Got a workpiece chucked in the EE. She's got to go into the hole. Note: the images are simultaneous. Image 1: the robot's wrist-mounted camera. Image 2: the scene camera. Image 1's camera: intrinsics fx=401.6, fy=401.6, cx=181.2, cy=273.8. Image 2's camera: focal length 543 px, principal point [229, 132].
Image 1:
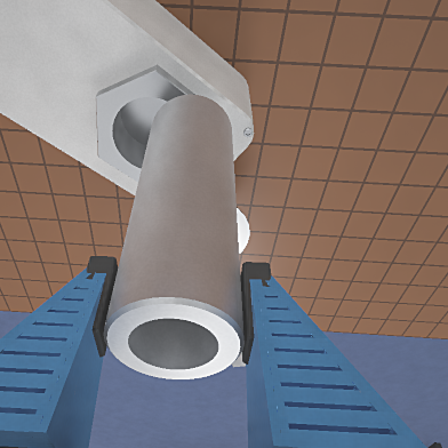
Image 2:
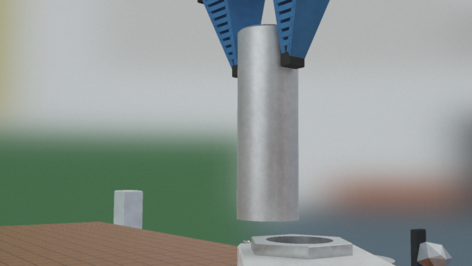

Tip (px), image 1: [191, 135]
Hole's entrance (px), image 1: [151, 136]
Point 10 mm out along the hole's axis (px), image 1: [149, 147]
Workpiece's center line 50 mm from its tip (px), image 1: [185, 205]
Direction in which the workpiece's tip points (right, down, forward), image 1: [0.06, -0.72, 0.69]
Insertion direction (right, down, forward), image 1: [0.06, -0.72, 0.69]
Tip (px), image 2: [267, 218]
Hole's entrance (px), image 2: [299, 239]
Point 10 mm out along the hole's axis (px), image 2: [299, 221]
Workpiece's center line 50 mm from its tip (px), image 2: [267, 130]
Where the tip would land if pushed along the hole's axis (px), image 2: [267, 237]
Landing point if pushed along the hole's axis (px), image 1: [192, 124]

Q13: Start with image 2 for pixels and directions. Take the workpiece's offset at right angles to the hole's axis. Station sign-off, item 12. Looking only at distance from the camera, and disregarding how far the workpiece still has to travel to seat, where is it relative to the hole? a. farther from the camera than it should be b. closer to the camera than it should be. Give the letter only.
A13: a

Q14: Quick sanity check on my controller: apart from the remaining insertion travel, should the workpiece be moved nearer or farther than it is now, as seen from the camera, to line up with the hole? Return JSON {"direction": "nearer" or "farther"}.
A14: {"direction": "nearer"}

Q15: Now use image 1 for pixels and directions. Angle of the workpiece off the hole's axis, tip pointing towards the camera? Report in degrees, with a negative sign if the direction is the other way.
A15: 0.0
